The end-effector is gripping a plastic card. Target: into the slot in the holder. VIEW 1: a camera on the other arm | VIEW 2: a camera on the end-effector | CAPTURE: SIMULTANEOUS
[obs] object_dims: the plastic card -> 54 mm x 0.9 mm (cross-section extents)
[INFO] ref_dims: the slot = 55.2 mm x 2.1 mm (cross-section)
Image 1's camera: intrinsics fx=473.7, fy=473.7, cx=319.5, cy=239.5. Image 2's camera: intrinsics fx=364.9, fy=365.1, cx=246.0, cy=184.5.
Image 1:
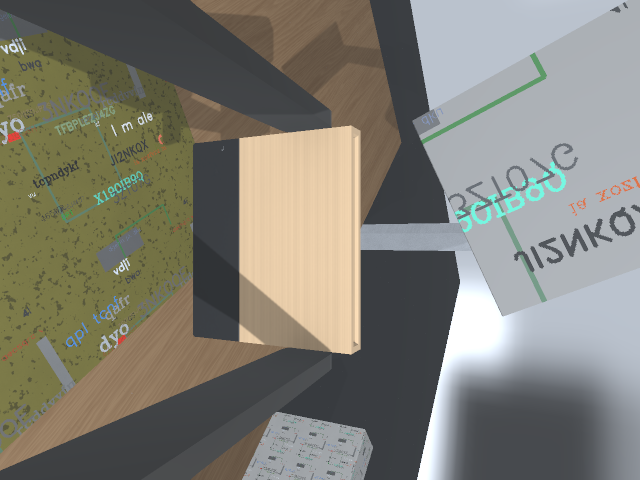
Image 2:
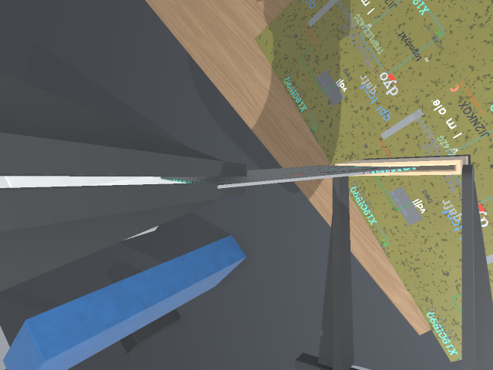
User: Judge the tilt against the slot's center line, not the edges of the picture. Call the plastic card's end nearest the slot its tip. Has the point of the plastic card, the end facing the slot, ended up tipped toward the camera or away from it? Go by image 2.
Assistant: Toward the camera

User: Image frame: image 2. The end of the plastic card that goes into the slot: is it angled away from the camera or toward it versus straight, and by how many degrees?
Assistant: Toward the camera, 23.3°

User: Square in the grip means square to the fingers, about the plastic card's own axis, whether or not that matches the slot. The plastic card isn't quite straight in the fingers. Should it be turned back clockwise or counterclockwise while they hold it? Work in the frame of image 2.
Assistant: It should be turned back counterclockwise, 3.1 degrees.

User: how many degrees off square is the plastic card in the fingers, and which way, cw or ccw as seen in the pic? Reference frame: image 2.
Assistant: 3.1° cw

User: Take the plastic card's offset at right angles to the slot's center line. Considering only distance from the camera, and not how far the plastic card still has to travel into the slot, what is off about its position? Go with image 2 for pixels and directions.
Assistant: It is too far from the camera

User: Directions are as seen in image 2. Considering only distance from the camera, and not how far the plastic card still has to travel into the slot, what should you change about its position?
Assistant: Move it closer to the camera

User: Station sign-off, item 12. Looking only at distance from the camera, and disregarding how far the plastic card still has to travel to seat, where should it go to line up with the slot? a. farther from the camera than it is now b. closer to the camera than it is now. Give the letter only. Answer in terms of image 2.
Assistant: b

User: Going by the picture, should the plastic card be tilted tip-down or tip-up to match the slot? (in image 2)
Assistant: tip-up

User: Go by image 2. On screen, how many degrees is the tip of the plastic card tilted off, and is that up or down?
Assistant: 6.7°, down

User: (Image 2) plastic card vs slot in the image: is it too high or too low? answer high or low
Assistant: high

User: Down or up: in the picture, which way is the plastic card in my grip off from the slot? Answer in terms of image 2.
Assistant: up
